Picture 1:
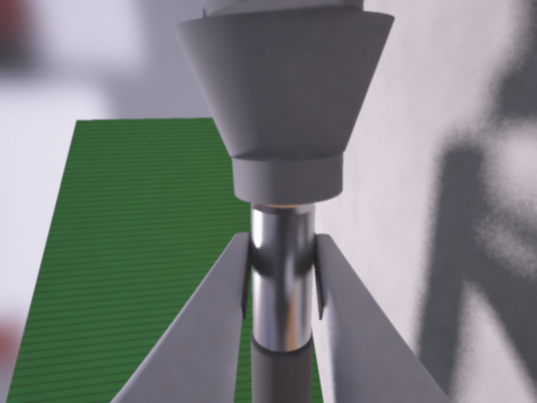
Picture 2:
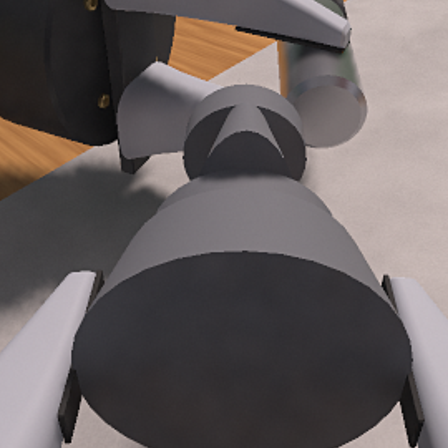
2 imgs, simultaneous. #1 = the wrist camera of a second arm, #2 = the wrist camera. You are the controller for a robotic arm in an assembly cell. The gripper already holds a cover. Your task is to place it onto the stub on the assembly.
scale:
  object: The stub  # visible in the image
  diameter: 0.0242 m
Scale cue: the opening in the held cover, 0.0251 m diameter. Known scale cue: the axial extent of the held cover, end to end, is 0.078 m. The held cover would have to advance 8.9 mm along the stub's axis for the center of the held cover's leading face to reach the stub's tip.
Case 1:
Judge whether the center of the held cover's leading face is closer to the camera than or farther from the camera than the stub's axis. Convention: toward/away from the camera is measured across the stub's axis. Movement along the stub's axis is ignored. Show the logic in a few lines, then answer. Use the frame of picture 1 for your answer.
Picture 1: leading end at (288, 190), stub at (283, 199)
Picture 2: leading end at (245, 136), stub at (324, 117)
Let g be the gap along the axis, d the offset away from picture 1's camera, and s the offset to the right in picture 1
s ≈ 1.7 mm
In picture 1 it looks 2.7 mm out along the axis: 0.96 g + 0.27 d = 2.7
In picture 2 it looks -21.9 mm across the axis (right is positive): 0.97 d - 0.26 s = -21.9
Solving: g = 9.0 mm, d = -22.1 mm
=> closer
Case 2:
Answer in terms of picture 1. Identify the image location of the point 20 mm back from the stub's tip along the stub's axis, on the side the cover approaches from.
(283, 145)
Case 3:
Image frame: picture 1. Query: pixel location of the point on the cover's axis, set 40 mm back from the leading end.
(283, 43)
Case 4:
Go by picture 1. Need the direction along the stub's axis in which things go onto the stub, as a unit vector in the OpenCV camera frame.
[-0.01, 0.97, 0.26]
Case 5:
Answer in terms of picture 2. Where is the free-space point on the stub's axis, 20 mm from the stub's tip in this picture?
(331, 159)
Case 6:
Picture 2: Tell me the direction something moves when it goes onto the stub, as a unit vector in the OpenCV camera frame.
[0.00, -0.65, 0.76]
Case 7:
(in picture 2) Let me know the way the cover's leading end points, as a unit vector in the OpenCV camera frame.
[0.00, -0.62, 0.79]
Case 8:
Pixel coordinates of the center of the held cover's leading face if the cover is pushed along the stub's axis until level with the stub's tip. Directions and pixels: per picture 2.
(245, 118)
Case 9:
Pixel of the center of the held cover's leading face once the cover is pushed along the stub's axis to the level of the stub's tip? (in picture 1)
(288, 219)
